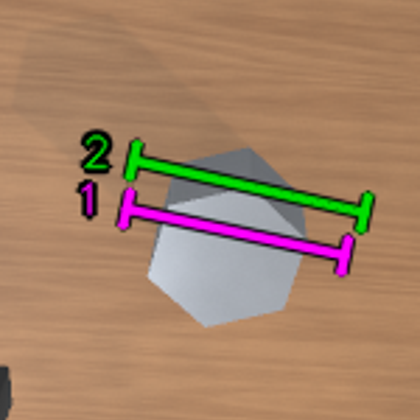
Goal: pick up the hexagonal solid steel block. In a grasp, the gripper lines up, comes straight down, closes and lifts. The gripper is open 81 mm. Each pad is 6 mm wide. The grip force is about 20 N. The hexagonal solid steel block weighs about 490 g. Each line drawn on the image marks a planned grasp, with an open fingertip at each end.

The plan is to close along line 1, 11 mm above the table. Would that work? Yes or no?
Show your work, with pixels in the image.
Open fingertips: [126, 208] and [344, 255]
Way in: clear.
The fingers overlap it by 20 mm from their tips.
Width at the pads: 47 mm
Once gripped, the pads press on it head-on.
Weight: about 490 g
Center of mass: [228, 234], 1 mm horizontally from the middle of where it's gripped
The pads can hold that.
Answer: Yes
